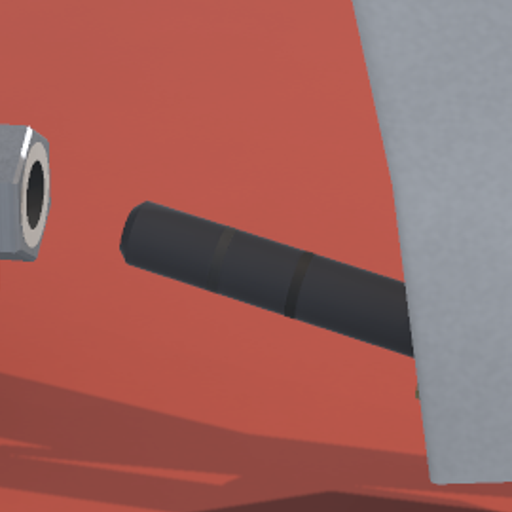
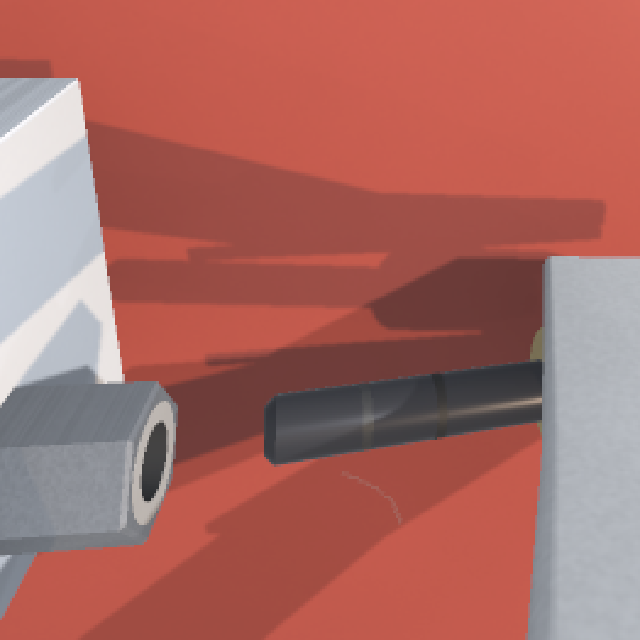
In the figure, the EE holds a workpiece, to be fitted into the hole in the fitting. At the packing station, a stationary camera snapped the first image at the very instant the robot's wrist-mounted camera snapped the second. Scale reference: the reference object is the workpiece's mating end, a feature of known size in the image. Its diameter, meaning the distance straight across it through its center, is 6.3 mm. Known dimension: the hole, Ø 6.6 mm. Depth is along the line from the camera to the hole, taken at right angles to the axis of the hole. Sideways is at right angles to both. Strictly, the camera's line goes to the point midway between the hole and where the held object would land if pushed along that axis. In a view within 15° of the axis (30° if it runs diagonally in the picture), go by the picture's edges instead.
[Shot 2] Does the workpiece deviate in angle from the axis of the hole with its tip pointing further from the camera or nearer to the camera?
Nearer
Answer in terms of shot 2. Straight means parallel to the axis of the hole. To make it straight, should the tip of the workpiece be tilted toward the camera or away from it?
The tip should be tilted 12.3° away from the camera.
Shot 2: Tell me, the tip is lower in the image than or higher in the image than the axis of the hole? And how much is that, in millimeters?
2.0 mm higher
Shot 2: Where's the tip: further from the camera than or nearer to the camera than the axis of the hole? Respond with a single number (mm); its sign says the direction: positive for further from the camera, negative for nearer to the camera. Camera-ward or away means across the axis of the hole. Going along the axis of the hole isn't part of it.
2.0
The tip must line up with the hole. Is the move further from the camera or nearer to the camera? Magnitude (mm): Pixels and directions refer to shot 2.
2.0 mm nearer
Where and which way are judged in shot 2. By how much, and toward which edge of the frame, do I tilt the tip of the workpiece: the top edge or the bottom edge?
5.3° toward the top edge
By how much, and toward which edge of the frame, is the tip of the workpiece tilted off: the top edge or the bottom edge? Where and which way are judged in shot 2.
5.3° toward the bottom edge
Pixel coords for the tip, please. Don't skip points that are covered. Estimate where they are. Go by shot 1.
[128, 229]
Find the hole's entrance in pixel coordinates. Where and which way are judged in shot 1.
[34, 194]
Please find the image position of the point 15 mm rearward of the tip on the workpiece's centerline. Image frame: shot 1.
[279, 278]
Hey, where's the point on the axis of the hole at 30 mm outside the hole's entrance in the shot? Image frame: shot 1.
[351, 217]
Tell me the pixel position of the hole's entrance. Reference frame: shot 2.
[154, 460]
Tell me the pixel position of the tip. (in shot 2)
[264, 431]
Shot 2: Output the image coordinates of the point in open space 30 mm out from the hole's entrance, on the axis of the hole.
[480, 441]
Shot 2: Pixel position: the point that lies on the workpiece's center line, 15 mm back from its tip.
[417, 408]
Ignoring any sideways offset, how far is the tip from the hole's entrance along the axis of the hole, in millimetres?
9.0 mm
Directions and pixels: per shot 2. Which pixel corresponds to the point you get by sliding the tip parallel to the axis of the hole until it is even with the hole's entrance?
[165, 436]
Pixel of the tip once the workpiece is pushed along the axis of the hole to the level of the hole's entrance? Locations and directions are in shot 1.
[35, 222]
